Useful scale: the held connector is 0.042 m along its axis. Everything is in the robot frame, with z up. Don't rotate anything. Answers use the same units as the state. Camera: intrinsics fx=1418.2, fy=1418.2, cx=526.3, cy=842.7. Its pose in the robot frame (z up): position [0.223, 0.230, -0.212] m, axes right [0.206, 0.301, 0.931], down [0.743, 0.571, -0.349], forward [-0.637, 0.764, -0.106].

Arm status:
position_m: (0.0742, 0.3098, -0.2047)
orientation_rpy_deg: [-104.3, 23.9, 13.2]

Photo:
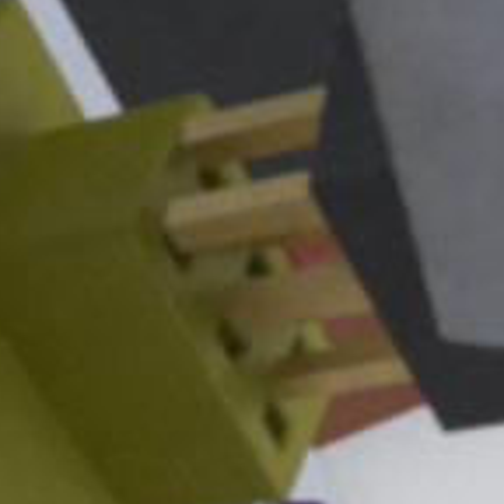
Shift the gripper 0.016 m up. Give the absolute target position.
(0.0742, 0.3098, -0.1887)

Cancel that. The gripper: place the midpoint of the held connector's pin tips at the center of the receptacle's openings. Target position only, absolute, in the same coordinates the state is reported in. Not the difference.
(0.0745, 0.3143, -0.2057)
